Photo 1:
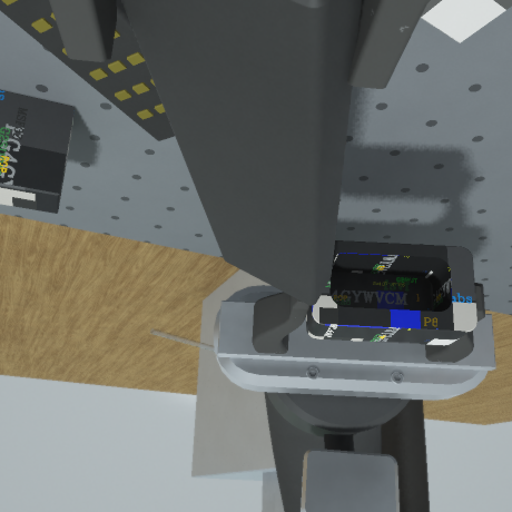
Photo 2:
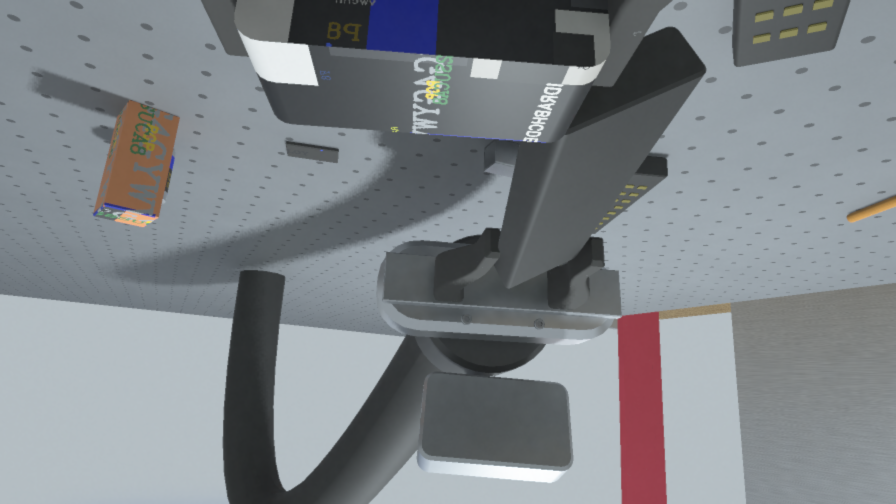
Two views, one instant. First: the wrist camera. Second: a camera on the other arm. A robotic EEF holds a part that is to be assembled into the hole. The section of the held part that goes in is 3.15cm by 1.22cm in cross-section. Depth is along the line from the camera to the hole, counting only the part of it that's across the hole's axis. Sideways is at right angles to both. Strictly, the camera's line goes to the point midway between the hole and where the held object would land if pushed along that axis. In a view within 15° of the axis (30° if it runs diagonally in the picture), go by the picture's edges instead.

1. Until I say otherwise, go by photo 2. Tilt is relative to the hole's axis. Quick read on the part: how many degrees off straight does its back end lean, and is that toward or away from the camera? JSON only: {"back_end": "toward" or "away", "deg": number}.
{"back_end": "away", "deg": 2}

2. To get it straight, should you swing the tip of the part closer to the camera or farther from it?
farther

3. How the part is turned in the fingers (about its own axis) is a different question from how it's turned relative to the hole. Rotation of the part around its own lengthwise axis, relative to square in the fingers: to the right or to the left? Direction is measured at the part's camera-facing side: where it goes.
right

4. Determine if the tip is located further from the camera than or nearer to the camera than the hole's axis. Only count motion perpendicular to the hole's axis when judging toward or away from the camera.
further

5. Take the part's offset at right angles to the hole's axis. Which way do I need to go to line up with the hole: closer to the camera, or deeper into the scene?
Closer to the camera.

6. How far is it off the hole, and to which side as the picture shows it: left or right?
32.6 mm to the right

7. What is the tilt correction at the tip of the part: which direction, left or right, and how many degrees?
Right, 5°

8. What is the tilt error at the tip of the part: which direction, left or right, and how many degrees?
Left, 5°

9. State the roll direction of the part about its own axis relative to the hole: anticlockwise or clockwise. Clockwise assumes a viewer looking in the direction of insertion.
clockwise

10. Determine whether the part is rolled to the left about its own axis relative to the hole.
no

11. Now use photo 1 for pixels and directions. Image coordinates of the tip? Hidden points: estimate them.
(276, 266)

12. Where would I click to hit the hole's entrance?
(391, 281)

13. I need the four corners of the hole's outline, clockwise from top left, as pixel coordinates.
(330, 252), (449, 258), (453, 312), (330, 306)

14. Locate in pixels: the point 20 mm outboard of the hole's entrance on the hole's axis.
(407, 259)

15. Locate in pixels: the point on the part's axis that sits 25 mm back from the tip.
(271, 234)

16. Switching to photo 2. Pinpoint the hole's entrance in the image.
(430, 61)

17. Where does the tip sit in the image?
(620, 76)

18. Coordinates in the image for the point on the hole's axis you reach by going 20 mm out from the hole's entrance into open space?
(426, 122)

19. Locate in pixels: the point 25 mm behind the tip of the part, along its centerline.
(589, 143)

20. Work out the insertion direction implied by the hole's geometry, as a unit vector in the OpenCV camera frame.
[0.08, -0.31, -0.95]

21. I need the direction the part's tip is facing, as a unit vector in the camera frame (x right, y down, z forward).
[-0.02, -0.31, -0.95]

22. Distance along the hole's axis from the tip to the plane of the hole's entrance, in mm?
2.8 mm

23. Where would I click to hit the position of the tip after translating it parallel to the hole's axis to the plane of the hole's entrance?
(626, 67)

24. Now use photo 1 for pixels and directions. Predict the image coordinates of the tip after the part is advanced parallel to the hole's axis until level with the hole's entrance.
(276, 269)
